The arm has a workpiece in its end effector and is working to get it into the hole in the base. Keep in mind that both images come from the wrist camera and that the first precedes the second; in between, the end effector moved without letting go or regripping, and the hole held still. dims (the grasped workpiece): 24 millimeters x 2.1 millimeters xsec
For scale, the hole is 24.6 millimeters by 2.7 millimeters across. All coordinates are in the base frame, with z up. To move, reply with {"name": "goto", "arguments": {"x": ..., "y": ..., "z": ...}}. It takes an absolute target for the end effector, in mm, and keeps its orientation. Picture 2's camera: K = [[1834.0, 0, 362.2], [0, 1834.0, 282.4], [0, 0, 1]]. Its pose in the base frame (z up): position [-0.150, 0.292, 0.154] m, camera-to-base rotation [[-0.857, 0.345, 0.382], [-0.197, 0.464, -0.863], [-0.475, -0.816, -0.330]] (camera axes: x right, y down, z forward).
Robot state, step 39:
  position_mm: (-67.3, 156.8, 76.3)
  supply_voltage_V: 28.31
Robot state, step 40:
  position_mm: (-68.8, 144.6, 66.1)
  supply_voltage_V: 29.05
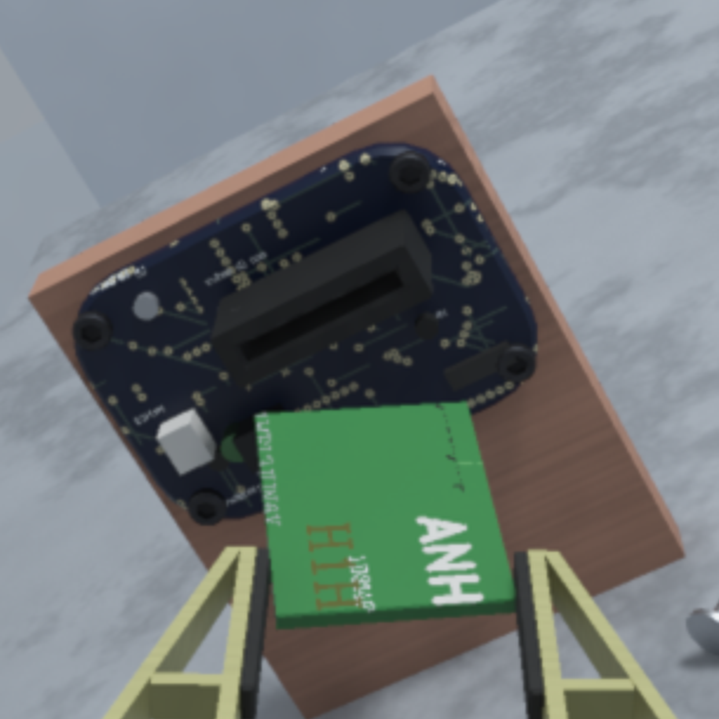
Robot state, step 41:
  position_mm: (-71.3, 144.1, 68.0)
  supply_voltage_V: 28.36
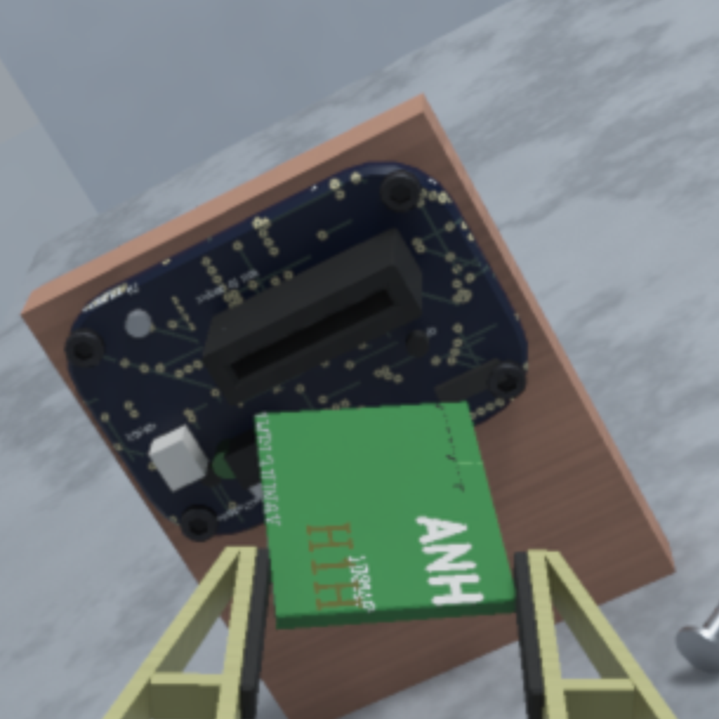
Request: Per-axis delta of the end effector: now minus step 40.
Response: (-2.5, -0.5, 1.9)
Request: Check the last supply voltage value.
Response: 28.36 V
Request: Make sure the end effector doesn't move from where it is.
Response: {"name": "goto", "arguments": {"x": -71.3, "y": 144.1, "z": 68.0}}
